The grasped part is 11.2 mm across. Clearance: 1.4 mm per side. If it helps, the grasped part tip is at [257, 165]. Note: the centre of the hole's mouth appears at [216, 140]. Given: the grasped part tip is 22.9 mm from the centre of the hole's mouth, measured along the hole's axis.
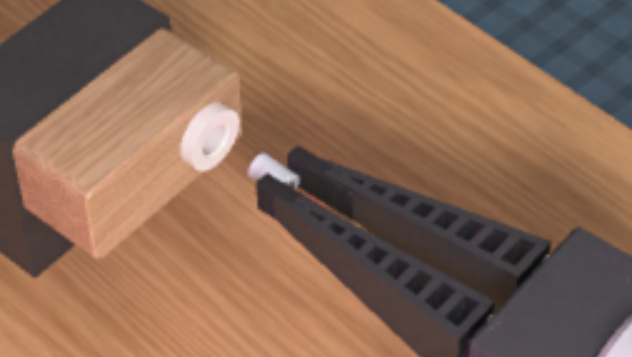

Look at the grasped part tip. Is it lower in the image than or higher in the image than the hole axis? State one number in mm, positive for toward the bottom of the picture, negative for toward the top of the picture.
-0.7
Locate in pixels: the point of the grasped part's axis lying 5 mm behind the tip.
[267, 172]
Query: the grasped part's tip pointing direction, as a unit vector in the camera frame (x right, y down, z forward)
[-0.73, -0.51, 0.45]
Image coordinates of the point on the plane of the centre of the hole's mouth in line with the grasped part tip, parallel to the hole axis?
[214, 138]
